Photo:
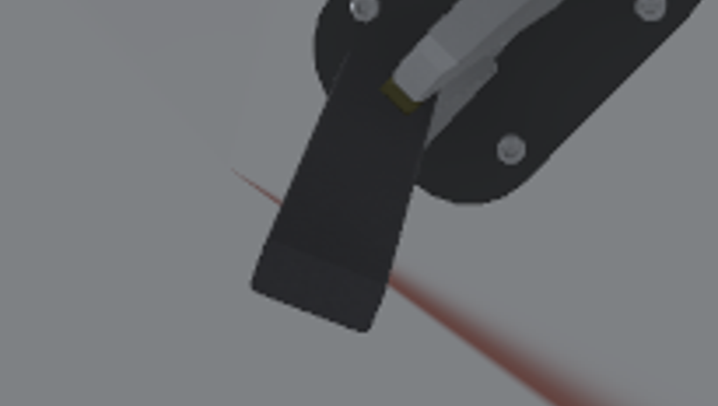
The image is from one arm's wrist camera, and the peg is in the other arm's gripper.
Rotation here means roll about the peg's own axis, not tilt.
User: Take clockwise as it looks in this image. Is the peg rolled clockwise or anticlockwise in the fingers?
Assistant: anticlockwise

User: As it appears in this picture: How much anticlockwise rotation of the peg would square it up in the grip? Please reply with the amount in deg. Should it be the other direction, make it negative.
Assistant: -19

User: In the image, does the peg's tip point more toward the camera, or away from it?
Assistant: toward
